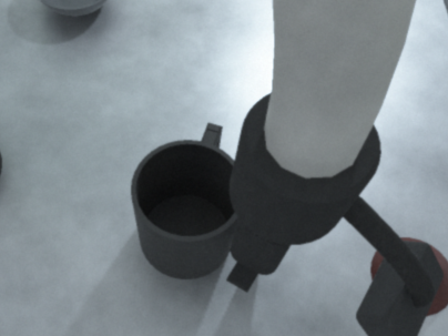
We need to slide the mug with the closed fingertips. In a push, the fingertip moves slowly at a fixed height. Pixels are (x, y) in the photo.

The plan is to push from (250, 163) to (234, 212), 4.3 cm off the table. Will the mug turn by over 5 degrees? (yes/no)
yes
